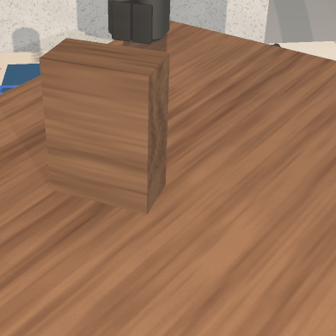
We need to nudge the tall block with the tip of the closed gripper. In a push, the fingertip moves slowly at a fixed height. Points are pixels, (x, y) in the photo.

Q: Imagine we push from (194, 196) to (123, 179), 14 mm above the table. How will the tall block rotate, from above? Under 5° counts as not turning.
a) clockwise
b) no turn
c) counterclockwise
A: a
